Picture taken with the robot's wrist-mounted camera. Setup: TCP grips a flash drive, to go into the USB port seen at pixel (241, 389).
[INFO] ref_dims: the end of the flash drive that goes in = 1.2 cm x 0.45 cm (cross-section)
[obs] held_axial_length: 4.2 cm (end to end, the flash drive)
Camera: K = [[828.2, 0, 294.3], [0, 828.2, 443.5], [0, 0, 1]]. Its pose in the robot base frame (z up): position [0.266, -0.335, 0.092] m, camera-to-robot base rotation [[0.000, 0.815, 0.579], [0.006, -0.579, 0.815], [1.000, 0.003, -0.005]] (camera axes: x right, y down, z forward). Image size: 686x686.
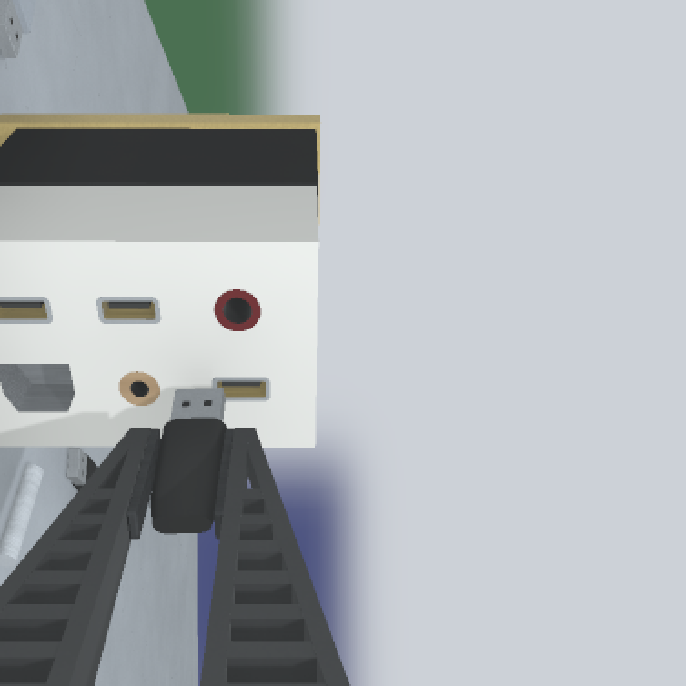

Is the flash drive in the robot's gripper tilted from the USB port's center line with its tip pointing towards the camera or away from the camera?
Towards

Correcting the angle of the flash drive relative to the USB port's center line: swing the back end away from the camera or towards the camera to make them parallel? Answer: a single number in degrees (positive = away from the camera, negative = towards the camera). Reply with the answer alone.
-7

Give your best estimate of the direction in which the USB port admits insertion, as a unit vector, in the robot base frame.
[-0.03, 1.00, 0.00]

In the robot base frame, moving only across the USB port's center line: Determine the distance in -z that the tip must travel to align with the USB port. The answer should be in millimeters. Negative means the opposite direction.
-9.9

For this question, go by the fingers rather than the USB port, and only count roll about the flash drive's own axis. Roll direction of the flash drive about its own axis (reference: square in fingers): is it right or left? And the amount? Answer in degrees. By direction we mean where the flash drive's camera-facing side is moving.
Left, 4°

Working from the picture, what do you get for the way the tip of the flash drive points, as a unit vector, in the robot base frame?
[-0.15, 0.99, 0.01]

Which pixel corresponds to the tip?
(200, 394)

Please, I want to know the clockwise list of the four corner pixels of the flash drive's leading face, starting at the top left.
(175, 389), (223, 387), (225, 400), (178, 402)

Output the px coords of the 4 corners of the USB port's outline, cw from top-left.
(216, 381), (265, 381), (266, 397), (217, 397)

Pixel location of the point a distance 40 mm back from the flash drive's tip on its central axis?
(182, 517)

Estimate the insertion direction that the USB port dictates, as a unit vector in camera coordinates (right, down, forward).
[0.01, -0.61, 0.80]

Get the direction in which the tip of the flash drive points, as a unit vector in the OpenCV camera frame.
[0.01, -0.70, 0.72]

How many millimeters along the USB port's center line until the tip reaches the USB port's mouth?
2.9 mm

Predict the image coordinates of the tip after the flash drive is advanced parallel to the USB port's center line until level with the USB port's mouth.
(201, 388)
